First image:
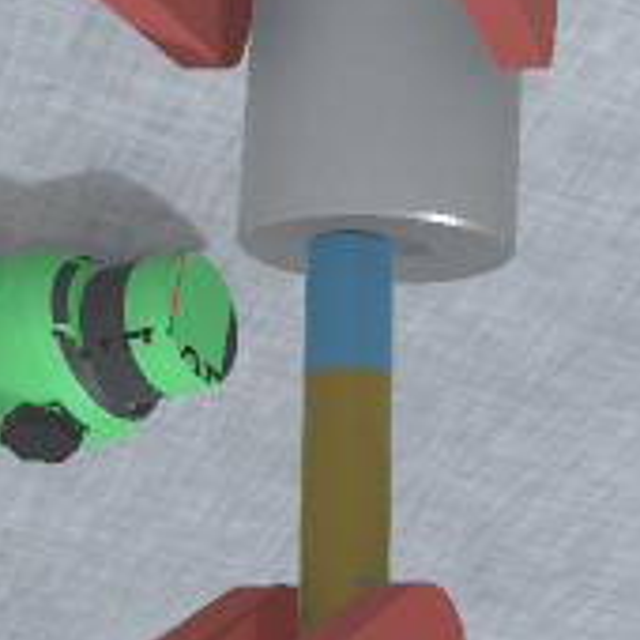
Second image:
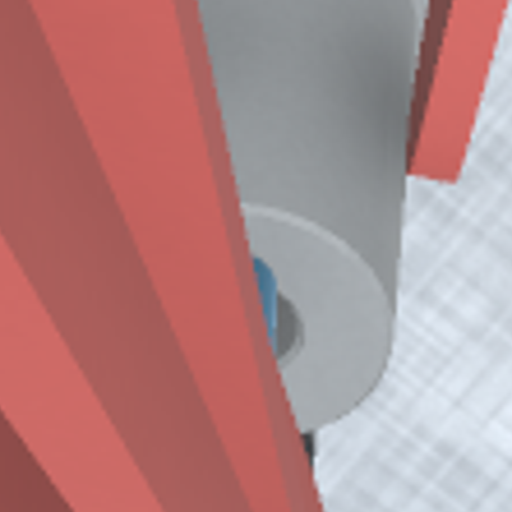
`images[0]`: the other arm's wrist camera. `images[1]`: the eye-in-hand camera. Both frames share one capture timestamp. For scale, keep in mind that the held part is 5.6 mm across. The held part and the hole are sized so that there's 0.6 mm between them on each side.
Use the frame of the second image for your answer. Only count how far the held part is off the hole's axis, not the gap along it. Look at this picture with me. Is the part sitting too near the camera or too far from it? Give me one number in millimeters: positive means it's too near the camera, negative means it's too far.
+3.6 mm
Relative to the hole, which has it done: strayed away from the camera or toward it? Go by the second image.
toward
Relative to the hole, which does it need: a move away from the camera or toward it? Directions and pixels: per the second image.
away
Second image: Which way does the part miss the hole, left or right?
left
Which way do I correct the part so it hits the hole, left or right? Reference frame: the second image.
right
